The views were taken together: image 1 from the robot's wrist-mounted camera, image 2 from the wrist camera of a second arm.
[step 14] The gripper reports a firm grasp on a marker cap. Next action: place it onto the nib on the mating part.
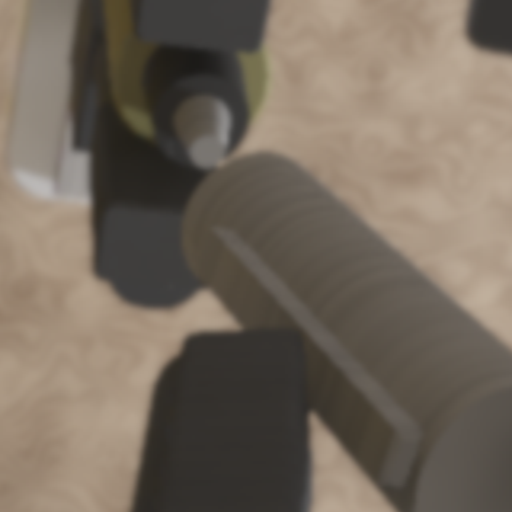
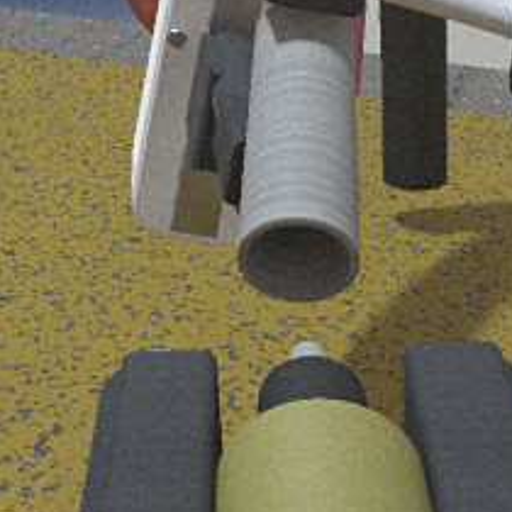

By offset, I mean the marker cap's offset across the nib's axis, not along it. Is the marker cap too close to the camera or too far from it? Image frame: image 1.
Too far
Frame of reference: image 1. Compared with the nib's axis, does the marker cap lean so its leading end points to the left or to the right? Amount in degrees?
left, 17°
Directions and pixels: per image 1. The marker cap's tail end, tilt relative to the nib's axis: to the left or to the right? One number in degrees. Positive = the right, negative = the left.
+17
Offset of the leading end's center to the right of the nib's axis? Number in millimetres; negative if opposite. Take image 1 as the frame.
+3
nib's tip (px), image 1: (208, 151)
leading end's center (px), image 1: (250, 220)
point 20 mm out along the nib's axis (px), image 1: (227, 241)
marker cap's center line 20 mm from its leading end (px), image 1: (341, 313)
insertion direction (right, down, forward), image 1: [-0.13, -0.25, 0.96]
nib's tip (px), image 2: (307, 355)
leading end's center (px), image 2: (297, 262)
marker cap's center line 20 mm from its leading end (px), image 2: (301, 151)
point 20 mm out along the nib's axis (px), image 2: (298, 261)
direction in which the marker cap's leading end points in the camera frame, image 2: [-0.11, 0.56, -0.82]
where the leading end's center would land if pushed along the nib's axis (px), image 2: (304, 332)
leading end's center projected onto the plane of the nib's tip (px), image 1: (234, 157)
